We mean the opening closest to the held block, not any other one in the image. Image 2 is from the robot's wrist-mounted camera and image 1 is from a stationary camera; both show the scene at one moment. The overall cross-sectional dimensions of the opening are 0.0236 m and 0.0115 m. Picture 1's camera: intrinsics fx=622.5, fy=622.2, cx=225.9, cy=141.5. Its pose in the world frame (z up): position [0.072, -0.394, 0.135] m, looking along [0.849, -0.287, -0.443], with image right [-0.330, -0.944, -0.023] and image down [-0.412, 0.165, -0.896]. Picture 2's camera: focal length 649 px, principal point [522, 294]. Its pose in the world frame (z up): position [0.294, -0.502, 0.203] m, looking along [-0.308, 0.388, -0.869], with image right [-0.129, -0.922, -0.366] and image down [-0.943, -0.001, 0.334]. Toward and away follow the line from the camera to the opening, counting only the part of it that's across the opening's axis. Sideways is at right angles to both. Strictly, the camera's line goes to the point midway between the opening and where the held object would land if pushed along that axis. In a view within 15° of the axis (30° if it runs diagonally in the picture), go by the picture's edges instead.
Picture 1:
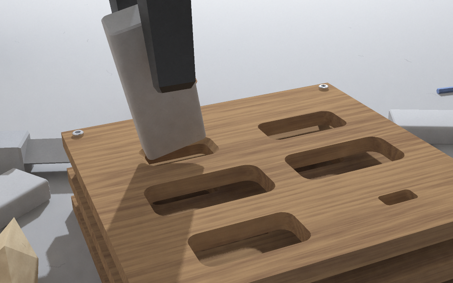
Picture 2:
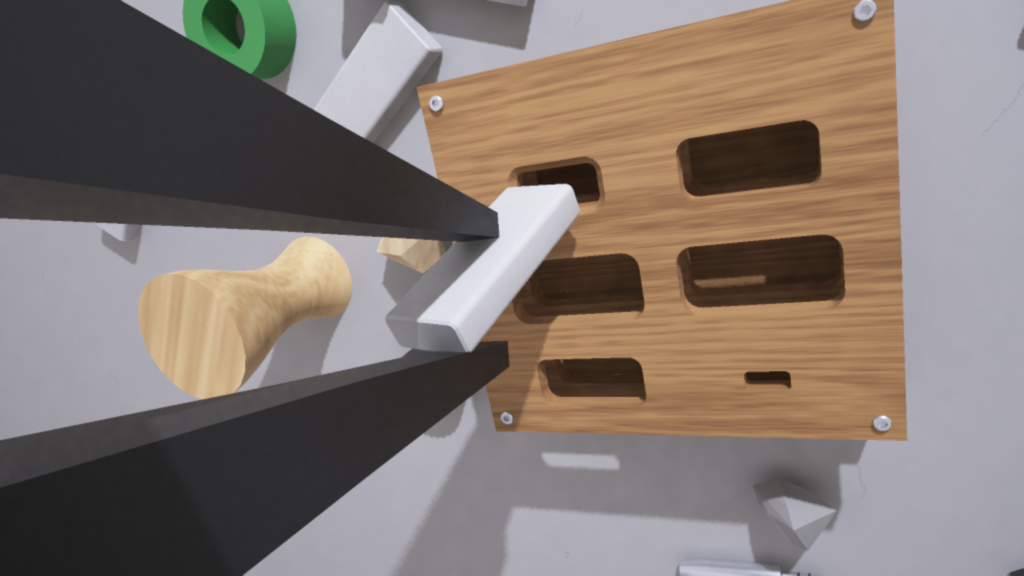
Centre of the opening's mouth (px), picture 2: [555, 189]
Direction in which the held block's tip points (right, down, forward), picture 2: [0.48, -0.62, 0.61]
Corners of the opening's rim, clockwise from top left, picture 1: [142, 150], [203, 137], [215, 150], [151, 164]
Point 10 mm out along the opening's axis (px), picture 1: [177, 125]
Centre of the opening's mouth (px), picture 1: [179, 150]
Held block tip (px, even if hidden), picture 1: [173, 141]
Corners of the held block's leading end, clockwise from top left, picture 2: [506, 188], [570, 184], [580, 212], [517, 214]
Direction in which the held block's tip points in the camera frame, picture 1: [0.10, 0.65, 0.75]
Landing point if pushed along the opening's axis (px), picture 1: [174, 153]
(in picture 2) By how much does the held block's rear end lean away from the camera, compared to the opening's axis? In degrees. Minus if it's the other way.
20
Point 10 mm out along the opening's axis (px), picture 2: [542, 197]
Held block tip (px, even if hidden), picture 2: [542, 200]
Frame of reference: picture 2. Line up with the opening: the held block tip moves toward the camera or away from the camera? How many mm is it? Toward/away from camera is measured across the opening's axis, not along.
3 mm toward
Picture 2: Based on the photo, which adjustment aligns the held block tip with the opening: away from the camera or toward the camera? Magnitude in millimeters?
3 mm toward
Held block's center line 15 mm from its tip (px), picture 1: [166, 111]
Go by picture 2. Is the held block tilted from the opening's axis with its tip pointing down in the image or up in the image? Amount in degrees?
12° up
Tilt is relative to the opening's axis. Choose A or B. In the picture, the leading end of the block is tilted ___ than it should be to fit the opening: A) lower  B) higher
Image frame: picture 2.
B
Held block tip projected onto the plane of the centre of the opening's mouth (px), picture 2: [548, 196]
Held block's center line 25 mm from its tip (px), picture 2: [496, 254]
